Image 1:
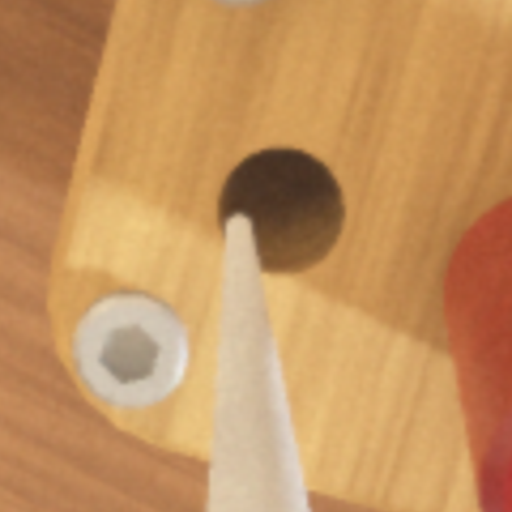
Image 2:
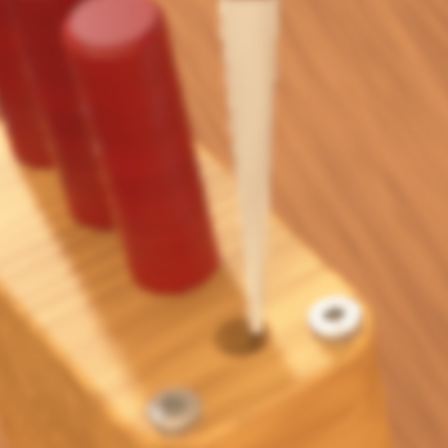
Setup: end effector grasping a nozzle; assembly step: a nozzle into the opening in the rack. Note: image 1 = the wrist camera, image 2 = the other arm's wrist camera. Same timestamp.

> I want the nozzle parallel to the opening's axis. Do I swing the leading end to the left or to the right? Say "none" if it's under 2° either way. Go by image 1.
Right
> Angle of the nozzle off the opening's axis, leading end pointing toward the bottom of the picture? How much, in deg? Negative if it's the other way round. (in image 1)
-15
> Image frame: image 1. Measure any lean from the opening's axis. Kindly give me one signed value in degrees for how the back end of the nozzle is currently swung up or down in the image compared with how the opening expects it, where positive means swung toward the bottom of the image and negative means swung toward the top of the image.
+15°
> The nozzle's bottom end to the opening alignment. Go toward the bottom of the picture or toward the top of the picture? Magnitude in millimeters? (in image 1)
0.4 mm up
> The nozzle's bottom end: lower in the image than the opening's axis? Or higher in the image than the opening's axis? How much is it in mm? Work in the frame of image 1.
0.4 mm lower
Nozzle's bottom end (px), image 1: (238, 226)
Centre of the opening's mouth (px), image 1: (281, 211)
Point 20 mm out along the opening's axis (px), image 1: (278, 301)
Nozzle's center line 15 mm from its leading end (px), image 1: (248, 368)
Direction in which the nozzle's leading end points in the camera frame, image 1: [-0.05, -0.67, 0.74]
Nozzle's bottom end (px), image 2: (256, 329)
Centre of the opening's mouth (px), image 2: (242, 336)
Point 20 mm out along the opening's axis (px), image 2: (213, 208)
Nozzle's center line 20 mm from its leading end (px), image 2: (252, 175)
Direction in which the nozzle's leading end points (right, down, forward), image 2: [-0.03, 0.79, 0.61]
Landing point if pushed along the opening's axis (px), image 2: (259, 341)
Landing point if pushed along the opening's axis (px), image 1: (239, 218)
